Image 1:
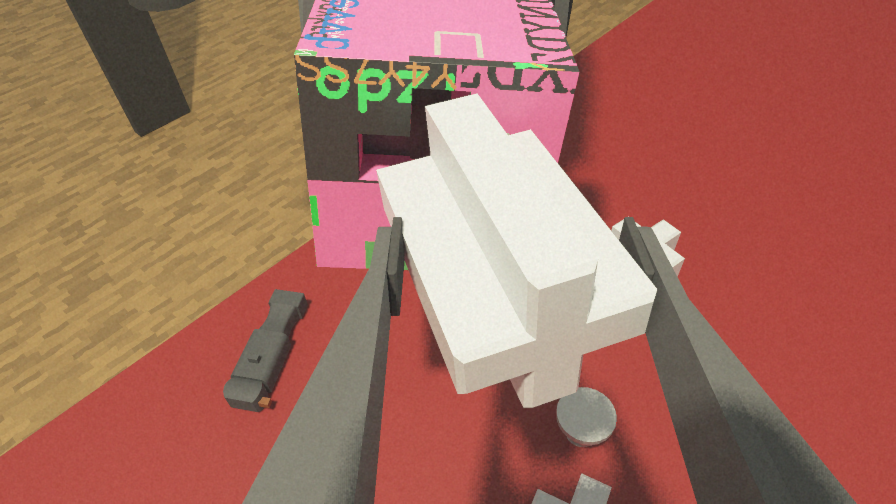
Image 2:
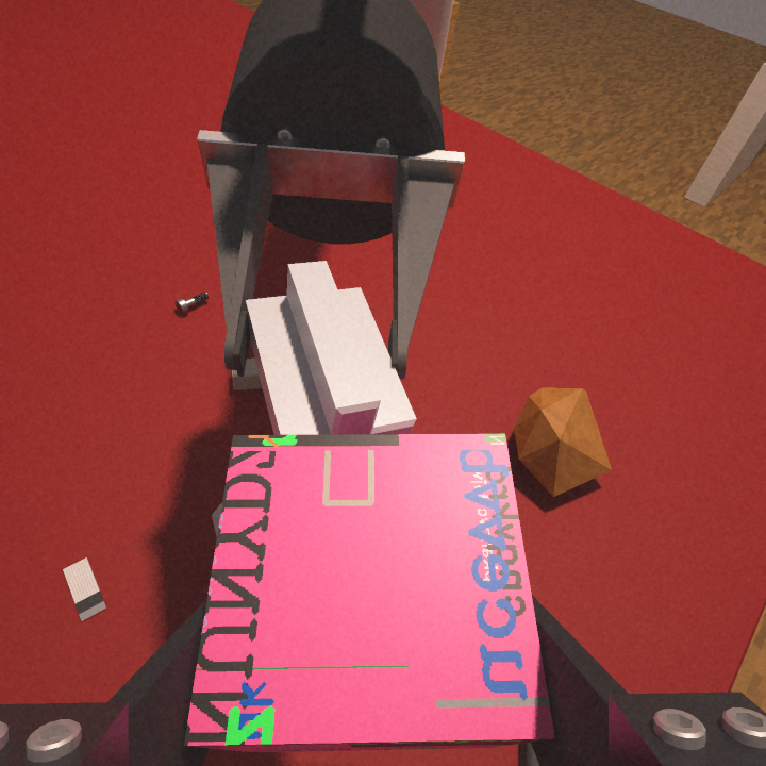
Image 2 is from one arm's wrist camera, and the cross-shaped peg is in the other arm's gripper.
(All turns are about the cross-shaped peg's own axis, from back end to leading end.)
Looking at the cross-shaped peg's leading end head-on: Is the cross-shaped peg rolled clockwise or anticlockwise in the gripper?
clockwise

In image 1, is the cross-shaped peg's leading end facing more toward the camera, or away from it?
away

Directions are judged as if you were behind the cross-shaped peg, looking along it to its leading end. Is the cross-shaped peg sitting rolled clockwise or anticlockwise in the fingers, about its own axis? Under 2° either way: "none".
anticlockwise
